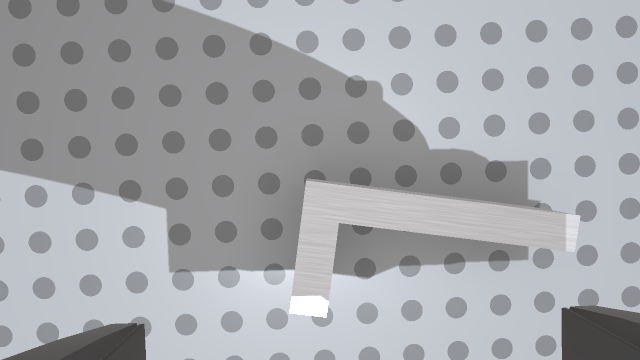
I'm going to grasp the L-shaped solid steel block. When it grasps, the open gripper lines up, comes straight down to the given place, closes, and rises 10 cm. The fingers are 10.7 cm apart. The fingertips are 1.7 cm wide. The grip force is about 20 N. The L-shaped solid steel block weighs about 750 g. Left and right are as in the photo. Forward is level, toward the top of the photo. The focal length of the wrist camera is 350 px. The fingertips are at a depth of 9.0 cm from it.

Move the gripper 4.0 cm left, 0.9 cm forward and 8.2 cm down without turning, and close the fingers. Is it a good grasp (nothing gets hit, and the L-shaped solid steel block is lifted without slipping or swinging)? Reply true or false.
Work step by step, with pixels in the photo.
Open fingertips: (142, 246) and (361, 239)
Their height above the table: 1.9 cm
Way in: a finger hits the L-shaped solid steel block at (375, 226).
Answer: false
